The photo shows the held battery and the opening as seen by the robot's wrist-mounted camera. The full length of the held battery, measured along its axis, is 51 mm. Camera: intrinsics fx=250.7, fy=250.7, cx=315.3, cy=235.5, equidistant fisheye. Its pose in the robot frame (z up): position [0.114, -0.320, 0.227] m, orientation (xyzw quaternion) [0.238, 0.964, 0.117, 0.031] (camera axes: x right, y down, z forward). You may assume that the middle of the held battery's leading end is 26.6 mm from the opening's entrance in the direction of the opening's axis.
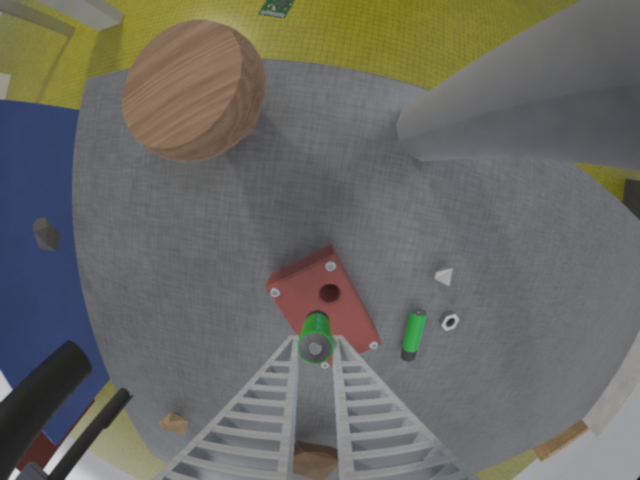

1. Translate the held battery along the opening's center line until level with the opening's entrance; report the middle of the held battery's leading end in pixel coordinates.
[317, 300]
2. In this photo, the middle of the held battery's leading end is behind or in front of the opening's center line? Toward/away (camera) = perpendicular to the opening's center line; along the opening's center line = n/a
Behind
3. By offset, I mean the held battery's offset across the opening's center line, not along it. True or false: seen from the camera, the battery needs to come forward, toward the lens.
True
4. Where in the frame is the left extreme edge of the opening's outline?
[318, 295]
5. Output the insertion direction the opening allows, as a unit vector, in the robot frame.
[0.00, 0.00, -1.00]
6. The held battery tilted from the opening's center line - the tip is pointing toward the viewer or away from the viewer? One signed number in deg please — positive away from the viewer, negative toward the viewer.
+21
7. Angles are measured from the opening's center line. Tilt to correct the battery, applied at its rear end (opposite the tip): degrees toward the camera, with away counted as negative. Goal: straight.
-21°
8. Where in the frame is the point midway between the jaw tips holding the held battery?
[315, 342]
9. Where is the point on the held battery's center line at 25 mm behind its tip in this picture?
[316, 332]
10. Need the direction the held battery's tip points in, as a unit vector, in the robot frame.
[0.15, 0.33, -0.93]
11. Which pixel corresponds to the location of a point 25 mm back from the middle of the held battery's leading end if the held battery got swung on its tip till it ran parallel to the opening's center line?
[317, 348]
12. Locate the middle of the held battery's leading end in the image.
[317, 321]
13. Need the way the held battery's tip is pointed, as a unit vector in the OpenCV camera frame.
[0.02, 0.13, 0.99]
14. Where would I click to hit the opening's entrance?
[329, 294]
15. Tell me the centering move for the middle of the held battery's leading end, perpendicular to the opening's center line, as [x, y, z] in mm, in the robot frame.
[-9.5, -0.1, 0.0]
